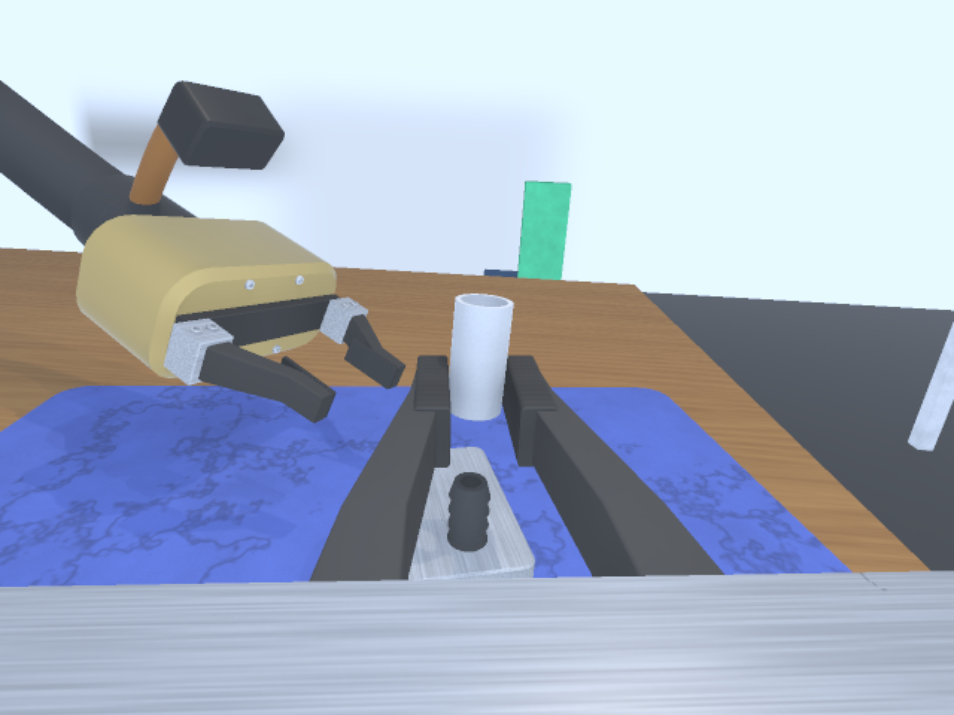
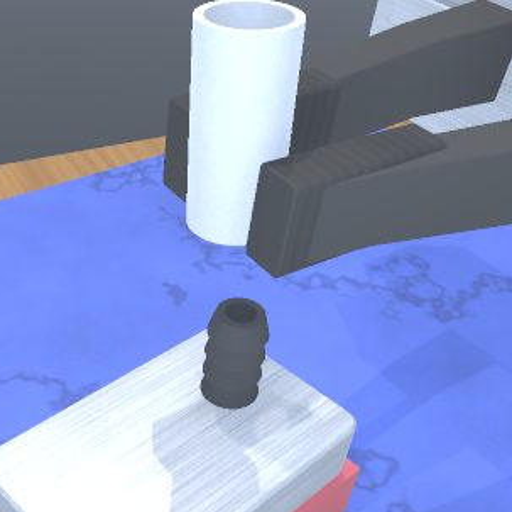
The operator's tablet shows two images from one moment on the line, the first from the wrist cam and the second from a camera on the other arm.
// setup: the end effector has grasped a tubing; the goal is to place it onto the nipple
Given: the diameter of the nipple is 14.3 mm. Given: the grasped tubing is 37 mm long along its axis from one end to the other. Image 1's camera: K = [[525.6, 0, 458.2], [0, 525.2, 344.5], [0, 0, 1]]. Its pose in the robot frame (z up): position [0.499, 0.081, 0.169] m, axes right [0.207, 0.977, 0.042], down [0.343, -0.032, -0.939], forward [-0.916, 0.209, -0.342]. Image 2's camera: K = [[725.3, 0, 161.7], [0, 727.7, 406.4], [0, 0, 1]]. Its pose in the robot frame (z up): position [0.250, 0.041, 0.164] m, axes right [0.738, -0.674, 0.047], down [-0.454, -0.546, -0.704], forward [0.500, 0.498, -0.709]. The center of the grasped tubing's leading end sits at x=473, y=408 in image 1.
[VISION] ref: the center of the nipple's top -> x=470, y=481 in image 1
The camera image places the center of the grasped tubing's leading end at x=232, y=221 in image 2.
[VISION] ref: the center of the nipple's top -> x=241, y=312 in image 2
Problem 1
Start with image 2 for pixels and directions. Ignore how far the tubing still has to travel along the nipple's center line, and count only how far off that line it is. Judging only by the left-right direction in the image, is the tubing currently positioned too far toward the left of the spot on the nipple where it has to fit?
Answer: Yes

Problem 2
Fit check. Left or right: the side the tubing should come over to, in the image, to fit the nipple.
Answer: Right

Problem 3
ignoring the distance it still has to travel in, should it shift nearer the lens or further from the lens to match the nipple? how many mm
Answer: further from the lens, 3.8 mm

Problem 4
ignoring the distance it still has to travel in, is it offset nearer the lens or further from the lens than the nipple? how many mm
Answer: nearer the lens, 3.8 mm

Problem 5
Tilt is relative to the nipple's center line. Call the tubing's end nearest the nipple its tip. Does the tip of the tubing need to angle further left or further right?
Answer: Further left

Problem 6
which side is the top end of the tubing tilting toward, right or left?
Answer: left

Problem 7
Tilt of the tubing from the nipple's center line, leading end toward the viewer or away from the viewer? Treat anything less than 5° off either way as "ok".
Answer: ok
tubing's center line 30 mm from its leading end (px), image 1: x=482, y=321
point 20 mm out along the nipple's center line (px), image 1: x=473, y=429
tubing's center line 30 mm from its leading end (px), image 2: x=245, y=60
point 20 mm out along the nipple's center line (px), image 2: x=253, y=234
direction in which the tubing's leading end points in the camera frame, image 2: [0.00, 0.72, 0.69]
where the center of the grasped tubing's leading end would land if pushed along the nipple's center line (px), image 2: x=219, y=320
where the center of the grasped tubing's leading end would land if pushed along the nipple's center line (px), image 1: x=469, y=471
